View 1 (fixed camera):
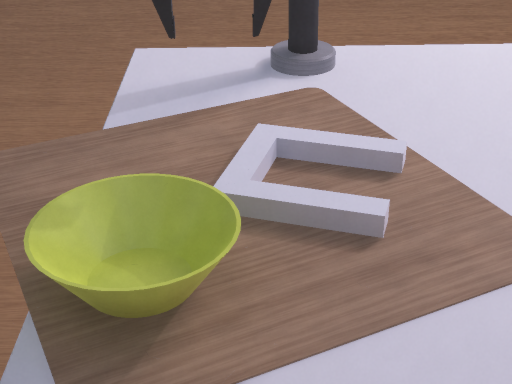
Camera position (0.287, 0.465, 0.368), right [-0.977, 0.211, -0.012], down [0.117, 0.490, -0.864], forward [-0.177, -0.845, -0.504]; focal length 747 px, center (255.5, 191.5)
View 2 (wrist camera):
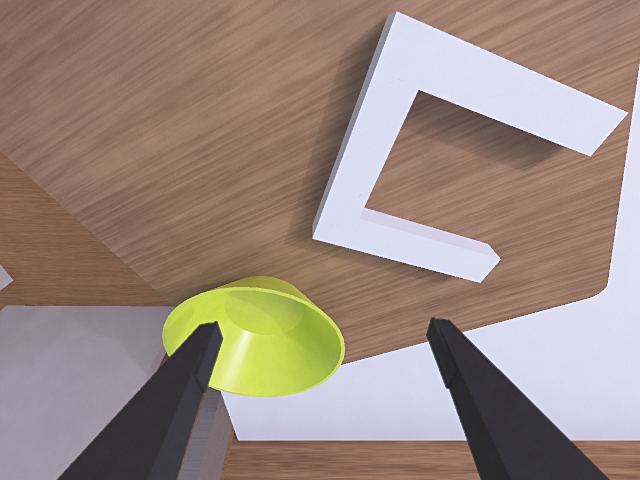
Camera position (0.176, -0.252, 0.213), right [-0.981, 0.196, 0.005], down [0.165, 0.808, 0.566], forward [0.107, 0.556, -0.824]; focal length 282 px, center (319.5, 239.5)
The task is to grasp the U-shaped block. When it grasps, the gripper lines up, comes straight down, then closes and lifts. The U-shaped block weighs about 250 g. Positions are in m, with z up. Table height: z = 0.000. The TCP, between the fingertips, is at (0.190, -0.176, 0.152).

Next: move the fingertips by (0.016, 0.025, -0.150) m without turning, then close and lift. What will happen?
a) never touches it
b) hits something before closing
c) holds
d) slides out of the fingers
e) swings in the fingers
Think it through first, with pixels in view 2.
Open fingertips: (266, 200) and (349, 198)
Their height above the table: 0.001 m
Way in: a finger hits the U-shaped block at (353, 206).
Answer: b
